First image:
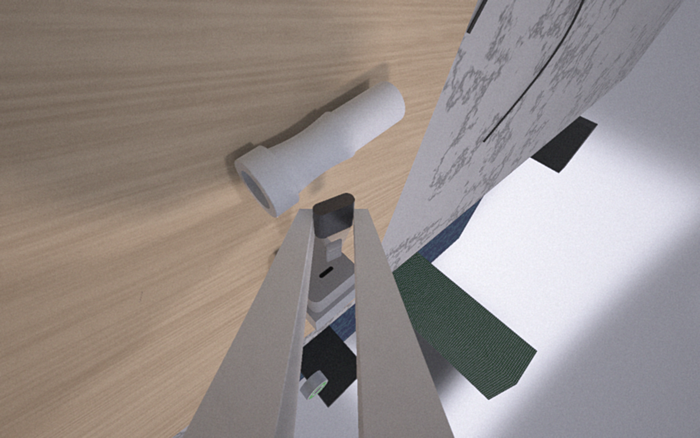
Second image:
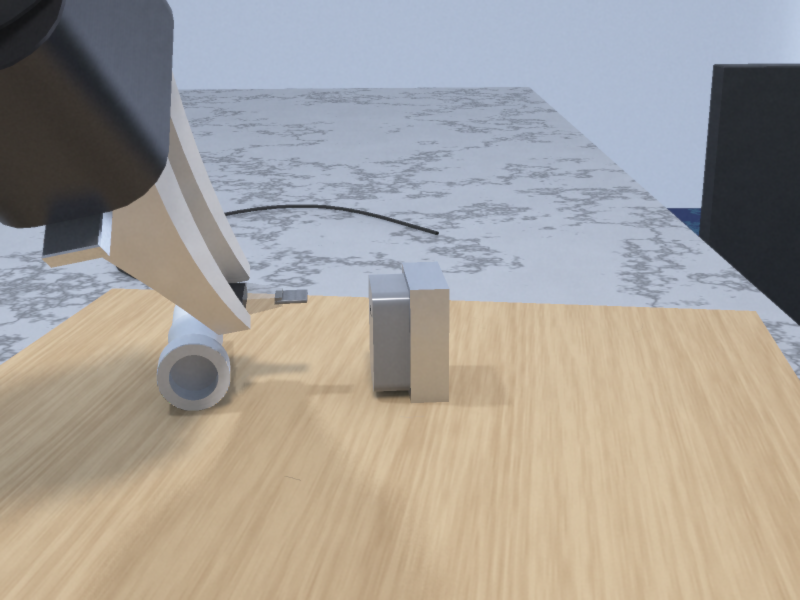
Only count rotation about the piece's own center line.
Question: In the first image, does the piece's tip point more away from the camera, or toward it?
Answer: away
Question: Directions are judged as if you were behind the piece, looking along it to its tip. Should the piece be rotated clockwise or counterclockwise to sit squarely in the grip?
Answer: clockwise
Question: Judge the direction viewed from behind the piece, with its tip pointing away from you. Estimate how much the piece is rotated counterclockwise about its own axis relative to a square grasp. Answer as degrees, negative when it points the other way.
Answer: 30
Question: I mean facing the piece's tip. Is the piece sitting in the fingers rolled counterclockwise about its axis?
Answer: no
